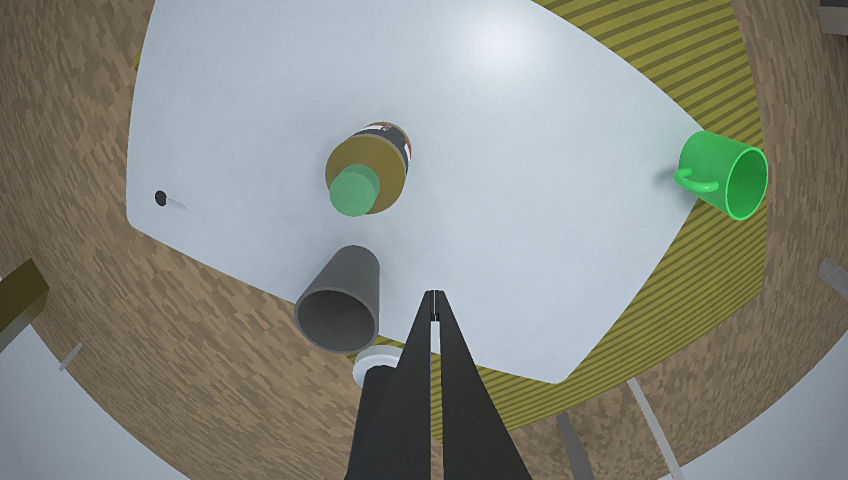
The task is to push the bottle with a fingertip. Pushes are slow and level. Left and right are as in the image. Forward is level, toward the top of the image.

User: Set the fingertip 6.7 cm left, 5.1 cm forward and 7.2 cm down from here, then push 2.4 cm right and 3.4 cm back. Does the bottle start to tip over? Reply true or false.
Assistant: true
